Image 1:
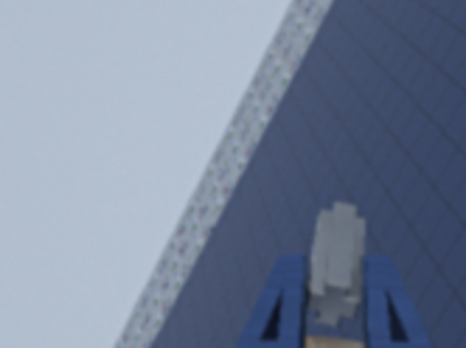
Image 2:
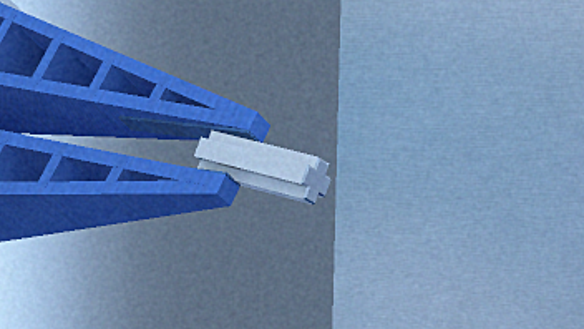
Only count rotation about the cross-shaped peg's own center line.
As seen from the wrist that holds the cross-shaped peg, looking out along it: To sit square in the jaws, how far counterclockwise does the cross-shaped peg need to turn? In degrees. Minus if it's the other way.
13
